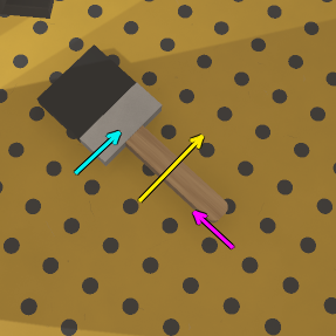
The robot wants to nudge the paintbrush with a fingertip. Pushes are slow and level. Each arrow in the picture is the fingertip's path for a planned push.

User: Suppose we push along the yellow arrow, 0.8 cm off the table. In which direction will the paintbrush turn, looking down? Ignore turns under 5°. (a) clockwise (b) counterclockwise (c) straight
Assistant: b
